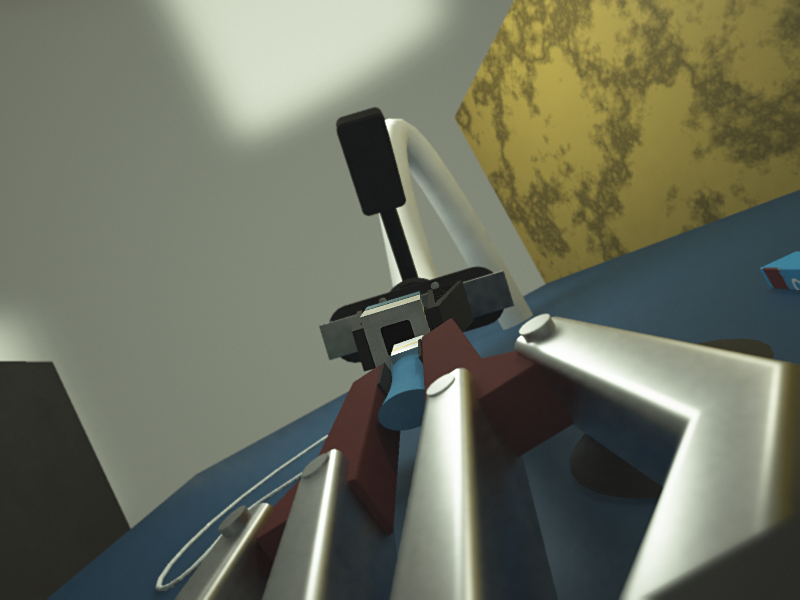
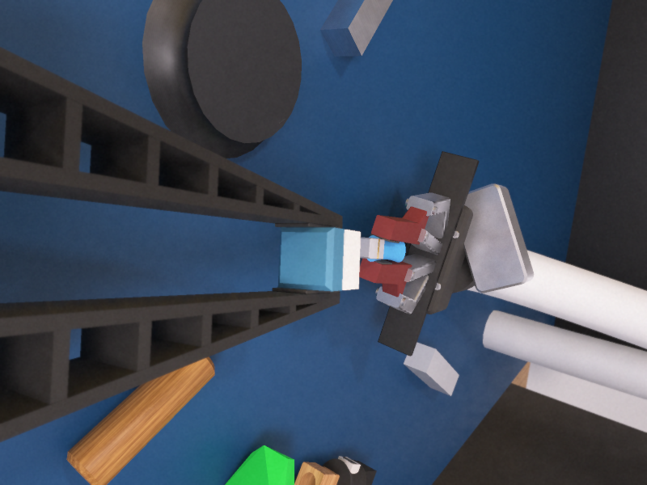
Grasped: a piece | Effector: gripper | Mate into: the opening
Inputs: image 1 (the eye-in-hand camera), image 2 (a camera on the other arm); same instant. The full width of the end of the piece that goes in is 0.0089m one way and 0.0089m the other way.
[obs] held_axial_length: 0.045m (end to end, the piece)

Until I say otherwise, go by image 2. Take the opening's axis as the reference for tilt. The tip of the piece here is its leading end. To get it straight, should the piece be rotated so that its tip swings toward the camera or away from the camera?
Toward the camera

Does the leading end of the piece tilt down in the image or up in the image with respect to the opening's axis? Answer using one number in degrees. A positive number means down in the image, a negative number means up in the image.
0

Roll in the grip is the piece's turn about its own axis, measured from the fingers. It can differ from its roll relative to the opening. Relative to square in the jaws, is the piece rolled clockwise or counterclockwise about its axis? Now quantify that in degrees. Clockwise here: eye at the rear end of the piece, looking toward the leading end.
clockwise, 14°

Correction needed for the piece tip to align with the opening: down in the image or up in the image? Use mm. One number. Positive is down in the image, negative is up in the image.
5

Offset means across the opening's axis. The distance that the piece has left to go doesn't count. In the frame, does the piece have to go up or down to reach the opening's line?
It has to go down in the frame.
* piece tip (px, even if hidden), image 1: [413, 353]
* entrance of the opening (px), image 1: [399, 338]
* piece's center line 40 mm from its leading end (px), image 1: [410, 400]
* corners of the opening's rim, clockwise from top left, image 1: [380, 328], [409, 319], [417, 348], [389, 356]
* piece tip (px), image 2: [361, 247]
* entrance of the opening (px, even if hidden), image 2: [334, 259]
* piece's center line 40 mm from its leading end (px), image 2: [395, 250]
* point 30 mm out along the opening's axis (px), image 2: [364, 260]
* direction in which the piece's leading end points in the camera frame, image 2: [-0.49, -0.04, -0.87]
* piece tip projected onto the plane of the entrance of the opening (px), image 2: [334, 245]
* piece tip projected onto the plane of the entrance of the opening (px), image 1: [414, 333]
